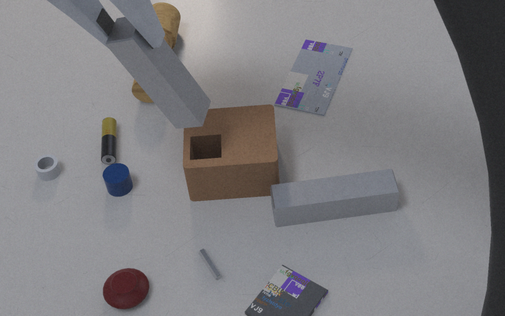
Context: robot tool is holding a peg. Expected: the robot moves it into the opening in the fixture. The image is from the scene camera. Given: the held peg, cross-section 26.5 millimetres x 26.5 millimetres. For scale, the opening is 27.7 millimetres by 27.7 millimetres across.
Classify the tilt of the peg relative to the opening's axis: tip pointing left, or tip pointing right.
Right

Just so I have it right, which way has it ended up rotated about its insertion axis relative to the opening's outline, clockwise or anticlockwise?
Clockwise

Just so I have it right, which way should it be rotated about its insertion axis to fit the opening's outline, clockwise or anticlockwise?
Anticlockwise

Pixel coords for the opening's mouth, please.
(205, 147)

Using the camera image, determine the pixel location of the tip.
(194, 115)

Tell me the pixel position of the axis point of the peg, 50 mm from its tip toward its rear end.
(164, 77)

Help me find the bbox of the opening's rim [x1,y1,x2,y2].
[189, 134, 221, 160]

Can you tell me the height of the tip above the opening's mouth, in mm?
40 mm

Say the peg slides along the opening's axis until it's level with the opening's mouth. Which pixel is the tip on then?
(199, 147)
